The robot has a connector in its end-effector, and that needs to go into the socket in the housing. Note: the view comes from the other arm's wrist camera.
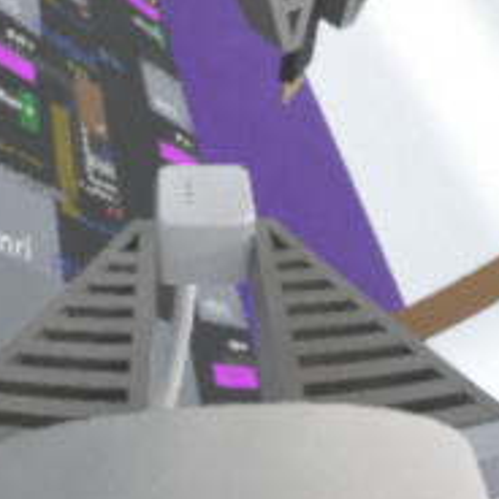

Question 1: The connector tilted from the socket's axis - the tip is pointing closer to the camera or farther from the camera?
Farther
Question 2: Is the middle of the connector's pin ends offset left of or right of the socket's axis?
Right
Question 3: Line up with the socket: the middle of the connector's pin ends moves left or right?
Left
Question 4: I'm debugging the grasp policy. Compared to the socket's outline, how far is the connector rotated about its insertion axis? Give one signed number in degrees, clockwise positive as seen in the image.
34°
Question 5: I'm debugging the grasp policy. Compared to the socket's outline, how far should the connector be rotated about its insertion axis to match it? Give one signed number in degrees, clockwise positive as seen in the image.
-34°
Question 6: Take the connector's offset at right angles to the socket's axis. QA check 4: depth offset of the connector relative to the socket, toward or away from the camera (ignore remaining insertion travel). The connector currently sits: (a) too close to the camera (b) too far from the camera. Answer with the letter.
b
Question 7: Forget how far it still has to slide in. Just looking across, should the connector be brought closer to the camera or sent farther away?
closer
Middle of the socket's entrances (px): (188, 190)
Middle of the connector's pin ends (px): (291, 93)
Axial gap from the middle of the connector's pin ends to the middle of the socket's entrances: 9.9 mm
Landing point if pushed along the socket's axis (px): (288, 130)
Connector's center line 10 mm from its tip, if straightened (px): (294, 53)
